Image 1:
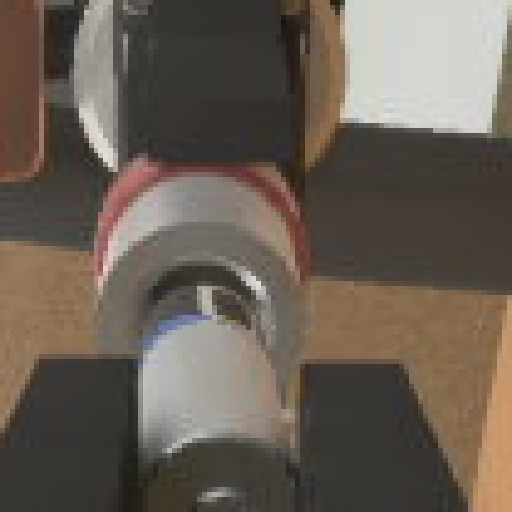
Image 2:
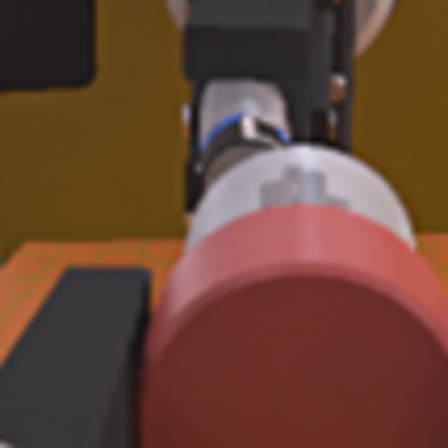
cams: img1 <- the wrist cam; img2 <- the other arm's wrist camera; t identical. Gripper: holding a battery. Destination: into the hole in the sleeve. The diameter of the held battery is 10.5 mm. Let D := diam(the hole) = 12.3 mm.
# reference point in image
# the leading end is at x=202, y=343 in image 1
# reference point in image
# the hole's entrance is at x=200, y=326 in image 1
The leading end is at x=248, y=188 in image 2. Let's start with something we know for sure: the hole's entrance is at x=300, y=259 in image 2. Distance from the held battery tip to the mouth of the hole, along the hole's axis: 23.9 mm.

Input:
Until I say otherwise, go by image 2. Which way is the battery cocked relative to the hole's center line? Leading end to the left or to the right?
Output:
Right

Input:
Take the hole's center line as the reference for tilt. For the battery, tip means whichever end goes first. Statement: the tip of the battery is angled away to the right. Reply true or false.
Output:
true

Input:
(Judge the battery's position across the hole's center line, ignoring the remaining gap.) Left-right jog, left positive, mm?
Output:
-5 mm

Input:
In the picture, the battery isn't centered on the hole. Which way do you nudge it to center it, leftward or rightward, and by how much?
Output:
Rightward, 5 mm
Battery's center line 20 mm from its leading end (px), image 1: x=209, y=408
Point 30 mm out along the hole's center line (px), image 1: x=201, y=425
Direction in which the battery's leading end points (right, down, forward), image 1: [-0.02, -0.36, 0.93]
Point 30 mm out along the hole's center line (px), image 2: x=297, y=174
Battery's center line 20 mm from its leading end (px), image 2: x=245, y=147
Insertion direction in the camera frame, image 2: [0.01, 0.42, -0.91]
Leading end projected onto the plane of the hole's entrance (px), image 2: x=243, y=258
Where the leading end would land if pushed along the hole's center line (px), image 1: x=201, y=274
